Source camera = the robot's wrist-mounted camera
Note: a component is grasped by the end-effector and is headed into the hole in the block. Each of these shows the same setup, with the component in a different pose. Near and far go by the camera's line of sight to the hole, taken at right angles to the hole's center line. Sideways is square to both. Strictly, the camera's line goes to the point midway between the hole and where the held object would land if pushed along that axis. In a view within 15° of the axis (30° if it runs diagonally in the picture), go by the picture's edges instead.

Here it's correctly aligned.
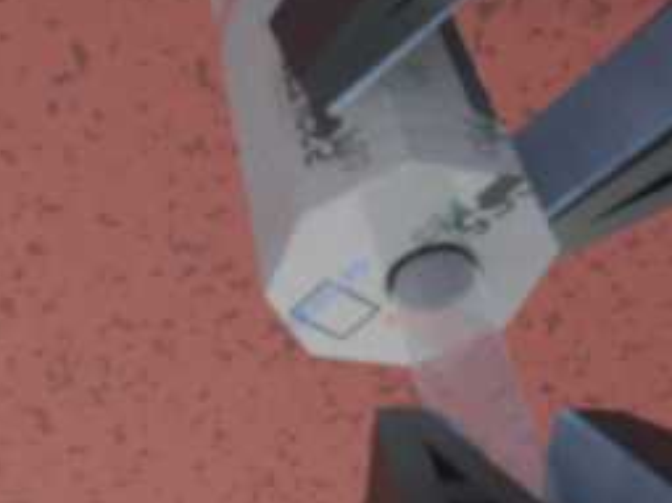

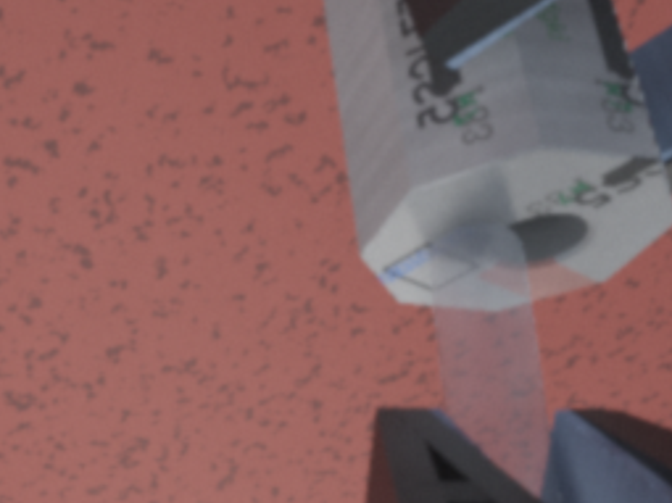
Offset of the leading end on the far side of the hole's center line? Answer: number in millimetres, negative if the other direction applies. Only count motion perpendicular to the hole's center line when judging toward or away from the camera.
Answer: -3
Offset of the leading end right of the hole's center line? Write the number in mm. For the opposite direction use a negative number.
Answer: -6
